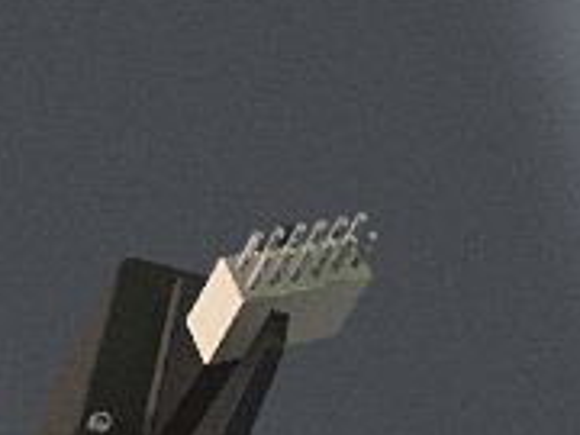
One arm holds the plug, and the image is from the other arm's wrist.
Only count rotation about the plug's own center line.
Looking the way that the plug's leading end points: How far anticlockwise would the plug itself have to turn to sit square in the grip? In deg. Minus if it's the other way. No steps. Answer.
+30.8
